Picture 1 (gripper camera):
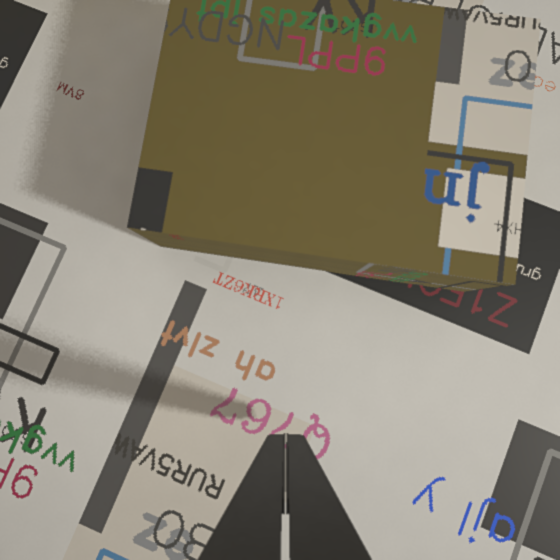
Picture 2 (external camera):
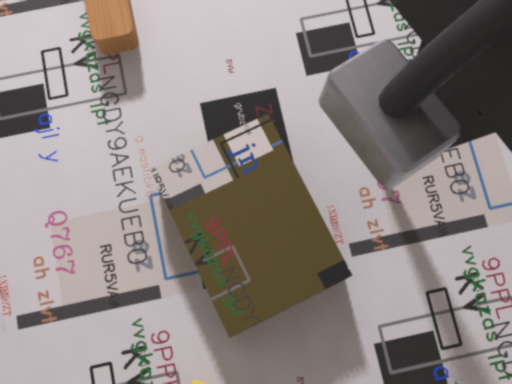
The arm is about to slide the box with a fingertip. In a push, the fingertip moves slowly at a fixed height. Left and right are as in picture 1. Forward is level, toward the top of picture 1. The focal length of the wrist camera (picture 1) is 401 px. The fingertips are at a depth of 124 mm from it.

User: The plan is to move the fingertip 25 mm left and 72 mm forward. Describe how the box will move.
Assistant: It slides, and turns clockwise by about 10° (seen from above).
